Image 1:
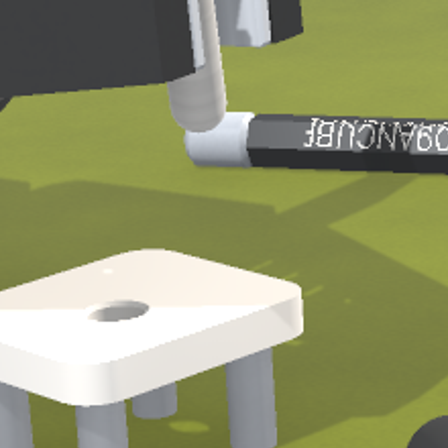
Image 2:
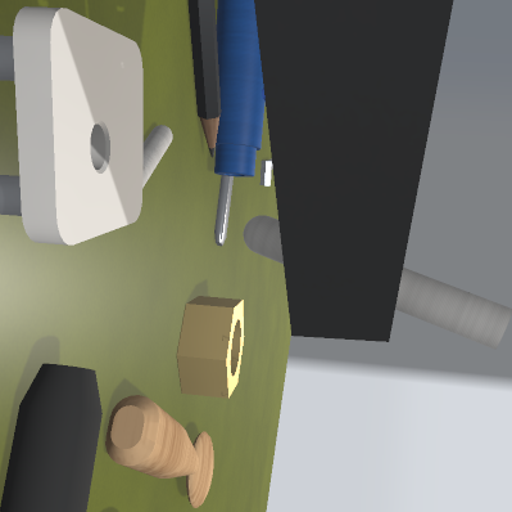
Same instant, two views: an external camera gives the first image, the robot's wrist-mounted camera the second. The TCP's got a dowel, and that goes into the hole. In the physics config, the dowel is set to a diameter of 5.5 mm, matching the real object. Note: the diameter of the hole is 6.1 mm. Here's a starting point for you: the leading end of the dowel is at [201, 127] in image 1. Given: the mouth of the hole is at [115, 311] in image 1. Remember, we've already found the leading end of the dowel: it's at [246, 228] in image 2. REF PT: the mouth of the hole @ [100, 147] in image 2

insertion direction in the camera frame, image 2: [-0.99, -0.09, 0.11]
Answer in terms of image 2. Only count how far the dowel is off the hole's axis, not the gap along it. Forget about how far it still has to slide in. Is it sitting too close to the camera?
No
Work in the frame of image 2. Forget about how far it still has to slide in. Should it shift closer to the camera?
Yes
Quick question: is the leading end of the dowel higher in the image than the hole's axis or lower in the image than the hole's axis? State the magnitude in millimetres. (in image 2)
9.7 mm lower
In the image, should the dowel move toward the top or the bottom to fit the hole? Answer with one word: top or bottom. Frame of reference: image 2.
top
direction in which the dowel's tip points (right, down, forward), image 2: [-0.88, -0.38, 0.30]
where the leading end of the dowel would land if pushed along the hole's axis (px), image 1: [215, 318]
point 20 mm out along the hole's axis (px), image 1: [99, 120]
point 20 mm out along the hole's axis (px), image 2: [246, 156]
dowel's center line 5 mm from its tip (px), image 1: [195, 84]
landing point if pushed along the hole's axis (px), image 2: [114, 218]
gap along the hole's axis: 19.7 mm
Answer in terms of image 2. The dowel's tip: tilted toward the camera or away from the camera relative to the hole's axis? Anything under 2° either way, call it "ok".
away
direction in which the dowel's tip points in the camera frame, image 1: [0.10, 0.72, 0.68]
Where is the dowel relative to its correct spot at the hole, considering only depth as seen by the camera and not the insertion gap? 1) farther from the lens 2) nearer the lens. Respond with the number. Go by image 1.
2
